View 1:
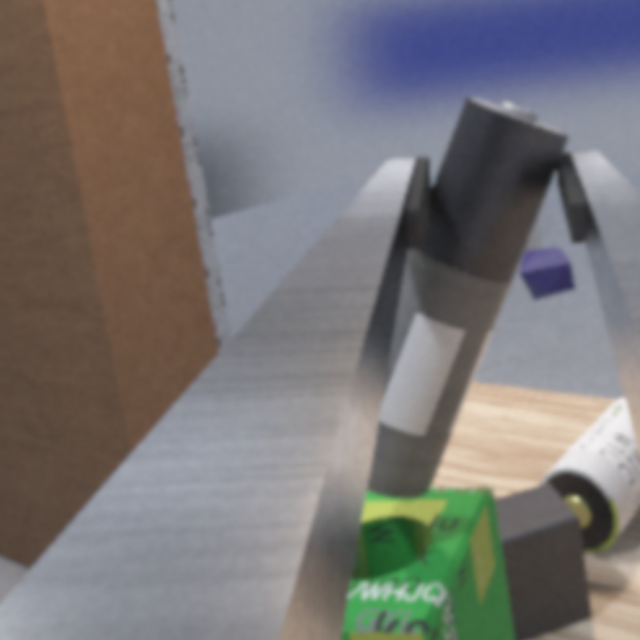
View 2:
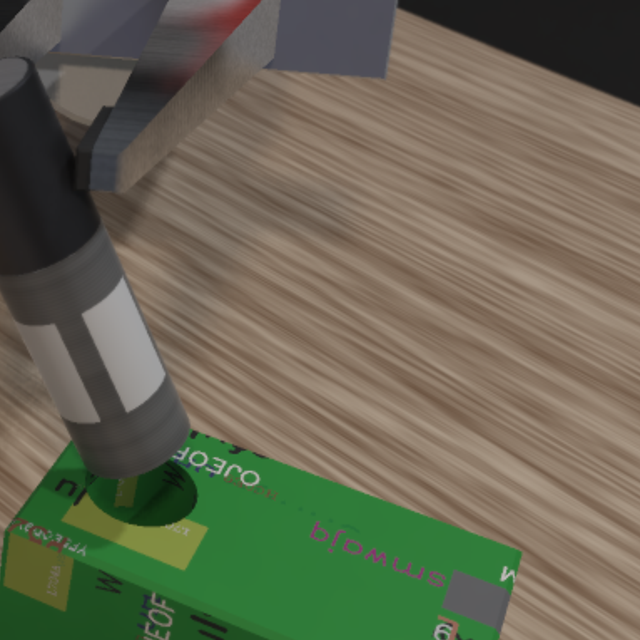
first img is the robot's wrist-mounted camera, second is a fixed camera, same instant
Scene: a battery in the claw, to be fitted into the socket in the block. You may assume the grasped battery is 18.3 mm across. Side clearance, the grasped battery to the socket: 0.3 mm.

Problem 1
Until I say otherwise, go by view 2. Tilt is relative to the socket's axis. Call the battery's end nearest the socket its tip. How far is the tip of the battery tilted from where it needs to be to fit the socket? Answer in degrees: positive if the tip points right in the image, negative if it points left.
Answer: +29°

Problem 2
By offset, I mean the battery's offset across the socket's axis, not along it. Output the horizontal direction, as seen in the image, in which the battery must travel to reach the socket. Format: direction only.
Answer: right

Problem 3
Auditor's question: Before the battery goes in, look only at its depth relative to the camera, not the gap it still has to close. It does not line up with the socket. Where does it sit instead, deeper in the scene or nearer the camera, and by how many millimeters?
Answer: Nearer the camera, 3.2 mm

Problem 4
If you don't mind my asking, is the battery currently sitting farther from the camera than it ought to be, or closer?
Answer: closer
